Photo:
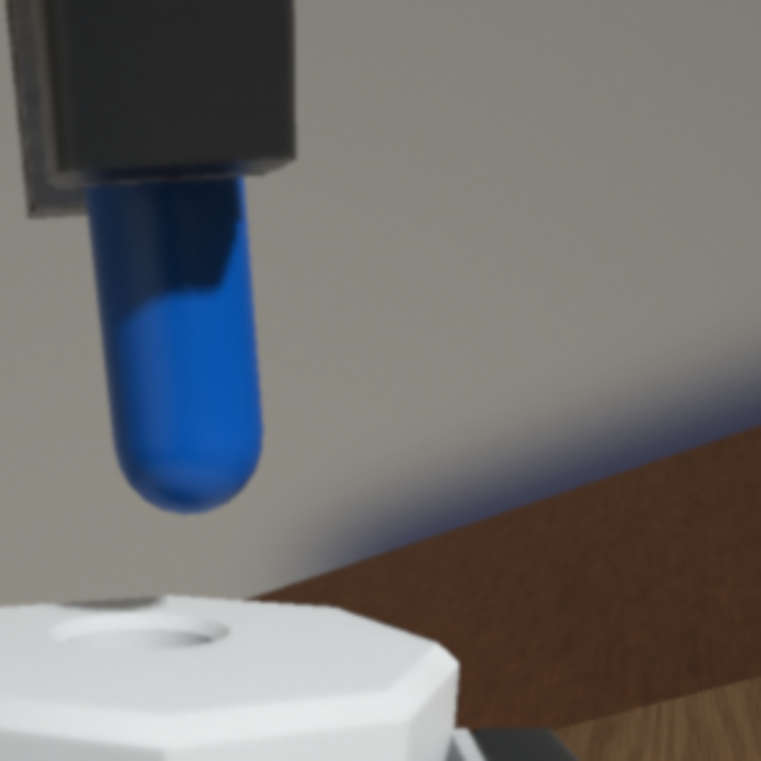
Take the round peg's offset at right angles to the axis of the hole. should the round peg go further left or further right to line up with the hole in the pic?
further left

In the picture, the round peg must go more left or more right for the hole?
More left

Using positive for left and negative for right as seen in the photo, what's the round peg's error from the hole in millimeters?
-5.6 mm

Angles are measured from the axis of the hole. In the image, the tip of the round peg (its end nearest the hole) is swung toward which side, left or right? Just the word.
right
